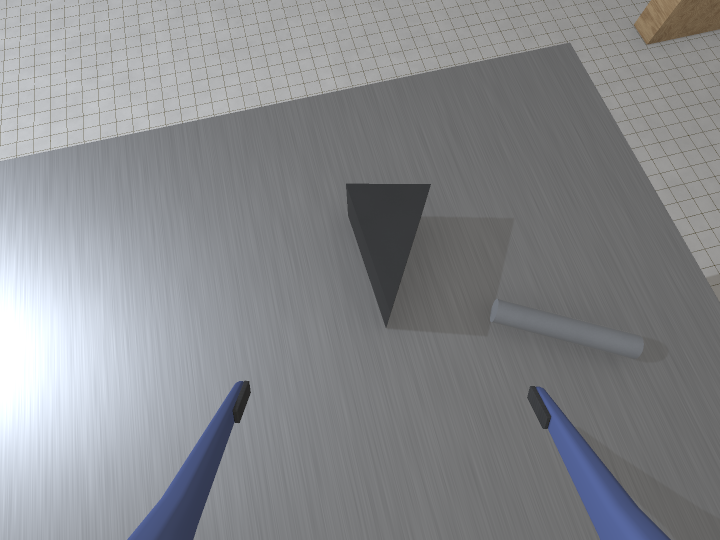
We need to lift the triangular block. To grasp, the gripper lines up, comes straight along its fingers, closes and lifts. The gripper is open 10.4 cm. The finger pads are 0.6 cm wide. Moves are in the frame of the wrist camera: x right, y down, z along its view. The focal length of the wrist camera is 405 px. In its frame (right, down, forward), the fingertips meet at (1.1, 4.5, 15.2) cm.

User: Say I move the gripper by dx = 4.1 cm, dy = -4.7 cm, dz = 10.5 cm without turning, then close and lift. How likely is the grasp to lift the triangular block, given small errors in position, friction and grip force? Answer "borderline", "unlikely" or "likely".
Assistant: likely
